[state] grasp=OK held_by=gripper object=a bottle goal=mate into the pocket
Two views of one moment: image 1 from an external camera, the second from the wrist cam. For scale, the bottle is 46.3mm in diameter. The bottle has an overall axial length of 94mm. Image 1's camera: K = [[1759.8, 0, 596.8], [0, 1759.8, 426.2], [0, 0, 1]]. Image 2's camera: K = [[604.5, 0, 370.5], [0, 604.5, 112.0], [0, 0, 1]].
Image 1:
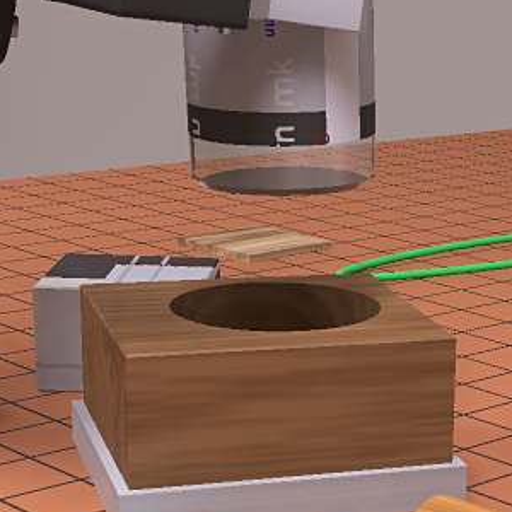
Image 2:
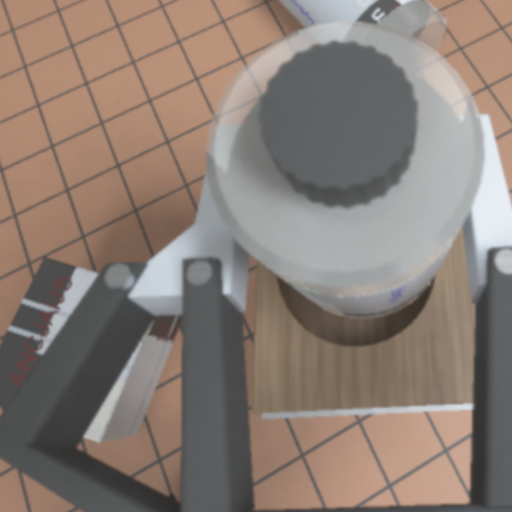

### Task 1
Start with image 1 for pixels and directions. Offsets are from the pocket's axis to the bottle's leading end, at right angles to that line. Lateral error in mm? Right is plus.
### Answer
2 mm
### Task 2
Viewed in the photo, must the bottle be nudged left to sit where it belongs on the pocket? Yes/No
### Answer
Yes
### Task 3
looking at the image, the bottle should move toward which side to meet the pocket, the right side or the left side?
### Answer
the left side
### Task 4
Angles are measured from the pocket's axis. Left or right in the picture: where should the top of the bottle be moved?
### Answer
Right
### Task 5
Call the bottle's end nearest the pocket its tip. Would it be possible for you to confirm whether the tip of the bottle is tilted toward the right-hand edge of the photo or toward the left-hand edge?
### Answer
It is tilted toward the right-hand edge.
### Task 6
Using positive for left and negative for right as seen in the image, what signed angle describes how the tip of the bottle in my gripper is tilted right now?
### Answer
-2°
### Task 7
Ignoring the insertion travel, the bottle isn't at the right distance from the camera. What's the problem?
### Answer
It's too close to the camera.
